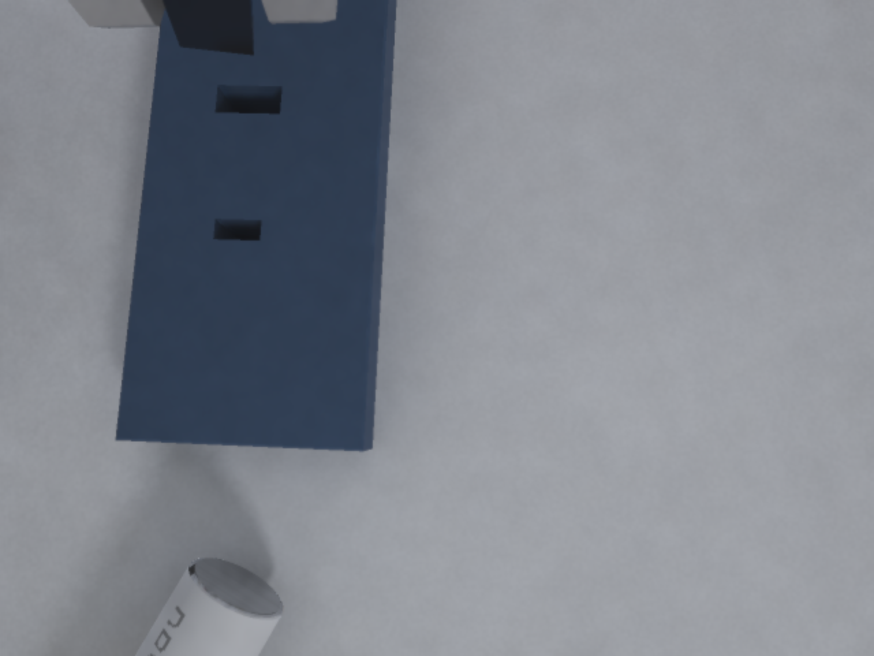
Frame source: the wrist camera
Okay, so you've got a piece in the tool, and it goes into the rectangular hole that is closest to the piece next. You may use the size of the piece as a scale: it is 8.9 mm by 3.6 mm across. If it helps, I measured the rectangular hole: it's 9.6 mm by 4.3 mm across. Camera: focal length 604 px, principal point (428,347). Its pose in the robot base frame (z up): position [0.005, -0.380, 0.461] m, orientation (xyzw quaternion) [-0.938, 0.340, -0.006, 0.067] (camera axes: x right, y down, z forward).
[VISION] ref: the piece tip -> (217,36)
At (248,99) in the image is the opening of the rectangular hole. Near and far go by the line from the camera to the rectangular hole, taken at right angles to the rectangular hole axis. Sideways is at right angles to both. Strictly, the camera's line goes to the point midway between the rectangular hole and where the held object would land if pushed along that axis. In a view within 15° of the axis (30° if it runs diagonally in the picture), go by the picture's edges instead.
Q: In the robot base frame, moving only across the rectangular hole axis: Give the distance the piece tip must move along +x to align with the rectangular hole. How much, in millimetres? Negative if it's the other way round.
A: -1
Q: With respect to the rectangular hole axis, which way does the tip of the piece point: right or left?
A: Left
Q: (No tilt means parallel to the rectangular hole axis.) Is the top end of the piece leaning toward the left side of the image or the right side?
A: Right side
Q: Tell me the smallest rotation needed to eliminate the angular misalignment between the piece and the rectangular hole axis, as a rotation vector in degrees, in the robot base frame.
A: [-22, -4, 0]
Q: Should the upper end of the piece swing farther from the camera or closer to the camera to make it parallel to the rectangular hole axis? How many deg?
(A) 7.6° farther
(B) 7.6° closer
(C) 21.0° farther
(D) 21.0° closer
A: C
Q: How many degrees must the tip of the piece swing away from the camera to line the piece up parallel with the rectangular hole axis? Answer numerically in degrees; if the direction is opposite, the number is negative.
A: -21.0
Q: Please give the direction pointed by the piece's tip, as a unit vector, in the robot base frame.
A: [-0.07, 0.37, -0.93]
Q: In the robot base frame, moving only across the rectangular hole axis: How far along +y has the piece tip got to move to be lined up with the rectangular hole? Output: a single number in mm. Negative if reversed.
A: -1
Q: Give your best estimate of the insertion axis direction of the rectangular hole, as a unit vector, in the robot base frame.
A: [0.00, 0.00, -1.00]
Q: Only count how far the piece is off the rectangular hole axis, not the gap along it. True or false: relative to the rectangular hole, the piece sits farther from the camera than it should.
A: True
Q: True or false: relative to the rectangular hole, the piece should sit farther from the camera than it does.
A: False
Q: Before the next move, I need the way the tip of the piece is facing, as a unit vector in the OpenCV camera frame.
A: [-0.26, -0.12, 0.96]
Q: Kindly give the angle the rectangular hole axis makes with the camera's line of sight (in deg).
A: 34.2
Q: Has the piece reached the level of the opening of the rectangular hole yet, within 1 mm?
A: No
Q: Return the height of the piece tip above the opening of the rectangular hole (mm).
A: 12
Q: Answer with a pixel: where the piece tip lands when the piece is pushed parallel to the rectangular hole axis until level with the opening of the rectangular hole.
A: (248,88)
